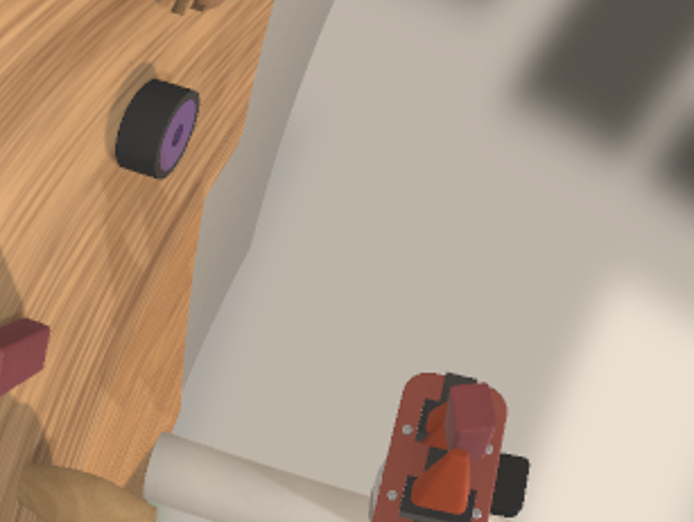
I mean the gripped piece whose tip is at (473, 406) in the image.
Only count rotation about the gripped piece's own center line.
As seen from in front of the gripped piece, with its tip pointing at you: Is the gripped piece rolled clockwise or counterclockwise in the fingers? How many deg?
counterclockwise, 20°
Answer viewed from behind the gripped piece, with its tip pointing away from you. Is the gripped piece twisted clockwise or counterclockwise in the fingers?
clockwise
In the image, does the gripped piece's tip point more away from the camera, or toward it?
toward
